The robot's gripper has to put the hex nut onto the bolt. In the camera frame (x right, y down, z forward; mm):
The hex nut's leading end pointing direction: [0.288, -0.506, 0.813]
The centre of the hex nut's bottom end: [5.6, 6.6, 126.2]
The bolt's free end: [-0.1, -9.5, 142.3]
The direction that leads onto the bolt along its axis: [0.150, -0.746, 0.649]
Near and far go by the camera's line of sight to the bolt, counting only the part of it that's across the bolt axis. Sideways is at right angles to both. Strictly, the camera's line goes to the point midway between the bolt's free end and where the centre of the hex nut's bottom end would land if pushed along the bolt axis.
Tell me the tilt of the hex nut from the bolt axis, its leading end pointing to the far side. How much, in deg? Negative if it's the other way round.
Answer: 16
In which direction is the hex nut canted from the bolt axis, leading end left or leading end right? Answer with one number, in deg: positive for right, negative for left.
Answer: 10
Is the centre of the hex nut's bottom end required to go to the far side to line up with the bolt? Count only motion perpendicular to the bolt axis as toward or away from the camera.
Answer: yes
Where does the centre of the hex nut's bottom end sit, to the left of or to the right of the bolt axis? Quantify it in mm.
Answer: 8.9 mm right
